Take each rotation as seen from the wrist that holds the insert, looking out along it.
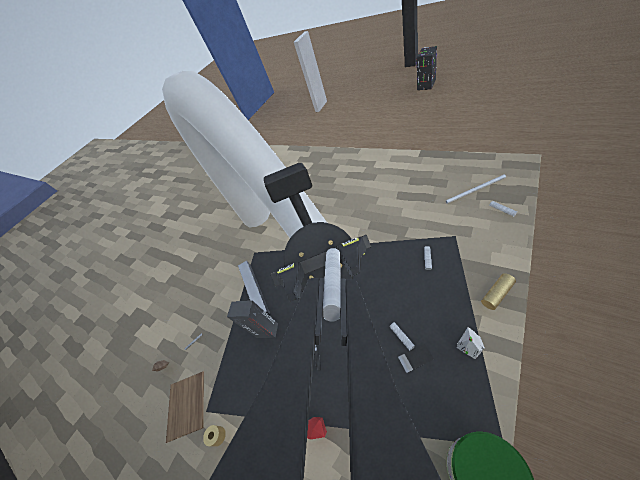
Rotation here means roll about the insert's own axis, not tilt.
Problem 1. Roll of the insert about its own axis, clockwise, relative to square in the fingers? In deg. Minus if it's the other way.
-2
